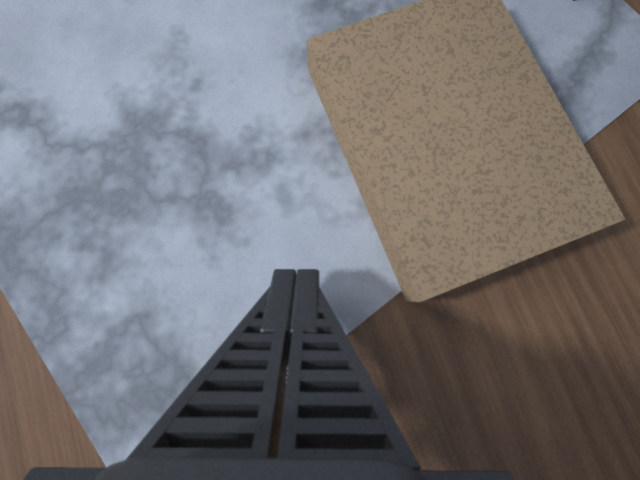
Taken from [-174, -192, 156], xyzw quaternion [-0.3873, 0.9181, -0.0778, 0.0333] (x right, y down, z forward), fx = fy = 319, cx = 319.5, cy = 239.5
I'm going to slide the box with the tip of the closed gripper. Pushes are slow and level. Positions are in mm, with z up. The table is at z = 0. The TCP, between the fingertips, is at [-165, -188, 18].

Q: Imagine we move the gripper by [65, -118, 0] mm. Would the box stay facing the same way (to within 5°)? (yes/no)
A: no

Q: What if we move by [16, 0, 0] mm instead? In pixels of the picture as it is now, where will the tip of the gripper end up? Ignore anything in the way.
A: [271, 257]

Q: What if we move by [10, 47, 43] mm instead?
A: [142, 372]
